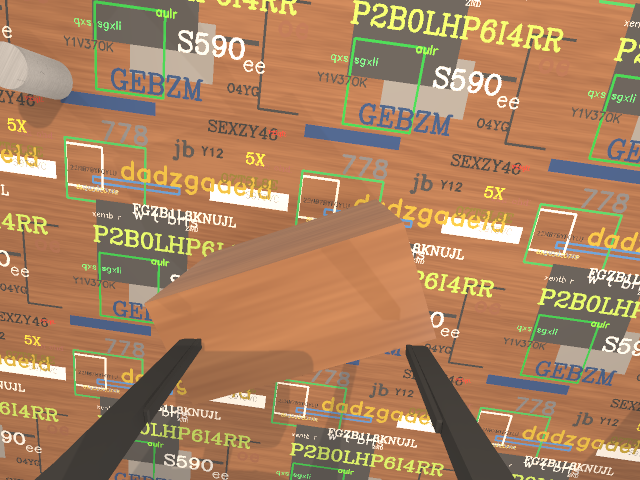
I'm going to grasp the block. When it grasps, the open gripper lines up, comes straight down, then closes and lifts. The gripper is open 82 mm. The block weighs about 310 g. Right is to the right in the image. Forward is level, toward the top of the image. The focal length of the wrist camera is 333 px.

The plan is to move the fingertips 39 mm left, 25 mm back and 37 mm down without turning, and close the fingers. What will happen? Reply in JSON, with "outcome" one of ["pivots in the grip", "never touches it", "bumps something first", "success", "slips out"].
{"outcome": "slips out"}

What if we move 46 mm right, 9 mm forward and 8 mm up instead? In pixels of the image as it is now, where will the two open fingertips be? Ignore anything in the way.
(313, 335) and (538, 342)

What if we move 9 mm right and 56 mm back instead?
(231, 457) and (418, 465)

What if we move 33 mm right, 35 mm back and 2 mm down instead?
(286, 415) and (478, 422)

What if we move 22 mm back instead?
(206, 389) and (402, 396)

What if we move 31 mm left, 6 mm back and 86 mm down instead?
(206, 281) and (329, 284)

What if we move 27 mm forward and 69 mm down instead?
(242, 239) and (382, 242)

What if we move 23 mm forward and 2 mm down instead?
(199, 287) and (407, 292)

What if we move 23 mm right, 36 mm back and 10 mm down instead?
(266, 403) and (448, 410)
